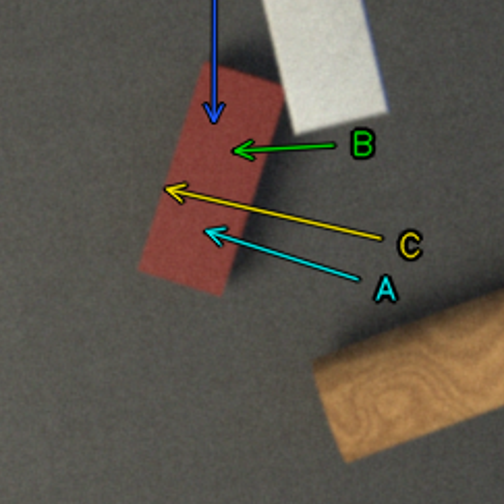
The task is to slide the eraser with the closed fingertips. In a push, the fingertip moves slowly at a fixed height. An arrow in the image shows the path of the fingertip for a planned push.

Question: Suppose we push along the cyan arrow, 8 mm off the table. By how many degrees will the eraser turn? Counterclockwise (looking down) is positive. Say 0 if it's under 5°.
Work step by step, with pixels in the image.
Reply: The push goes from (358, 279) to (207, 231).
In the image, it goes mostly left.
The center of mass is at (214, 176).
The push's line passes below the center of mass.
Pushing left, below the center of mass, turns it clockwise.
Answer: -24
